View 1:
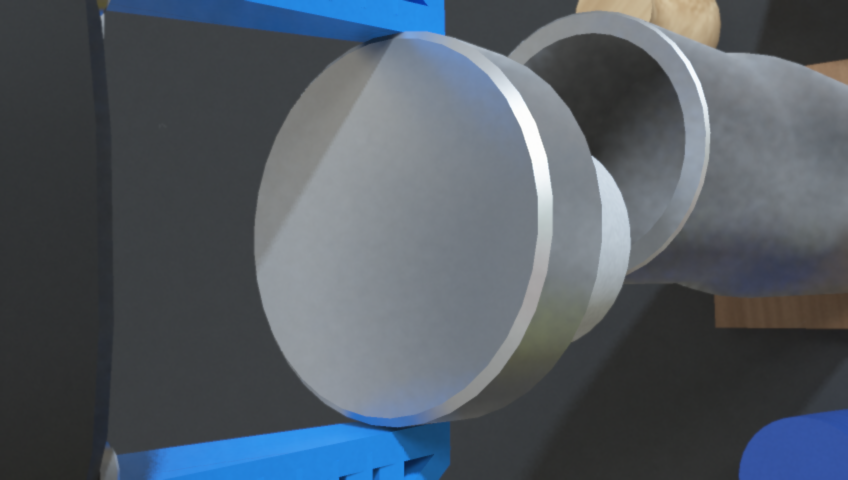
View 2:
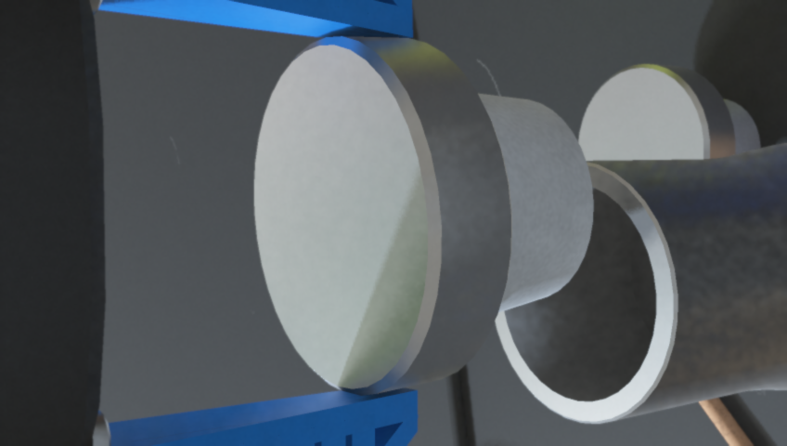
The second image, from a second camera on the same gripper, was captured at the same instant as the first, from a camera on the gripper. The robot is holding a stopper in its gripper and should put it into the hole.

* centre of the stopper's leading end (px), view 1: [536, 244]
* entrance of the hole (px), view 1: [579, 147]
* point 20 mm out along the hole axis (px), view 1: [494, 132]
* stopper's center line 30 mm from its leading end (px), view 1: [383, 227]
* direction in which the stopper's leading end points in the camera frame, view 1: [0.64, 0.06, 0.77]
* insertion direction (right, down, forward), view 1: [0.64, 0.02, 0.77]
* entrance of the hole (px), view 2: [571, 291]
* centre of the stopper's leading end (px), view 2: [520, 200]
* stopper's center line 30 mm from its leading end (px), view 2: [333, 218]
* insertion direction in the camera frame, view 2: [0.83, -0.05, 0.55]
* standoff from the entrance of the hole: 9.5 mm
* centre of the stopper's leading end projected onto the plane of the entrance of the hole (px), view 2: [571, 197]
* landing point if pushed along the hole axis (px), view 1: [574, 245]
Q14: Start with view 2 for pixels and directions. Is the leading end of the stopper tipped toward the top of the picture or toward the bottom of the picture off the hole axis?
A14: up
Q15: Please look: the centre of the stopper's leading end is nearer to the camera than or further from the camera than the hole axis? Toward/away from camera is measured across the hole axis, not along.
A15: nearer
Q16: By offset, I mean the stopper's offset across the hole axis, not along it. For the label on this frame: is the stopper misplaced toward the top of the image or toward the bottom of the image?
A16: Top
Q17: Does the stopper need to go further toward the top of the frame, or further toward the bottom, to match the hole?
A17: Further toward the bottom
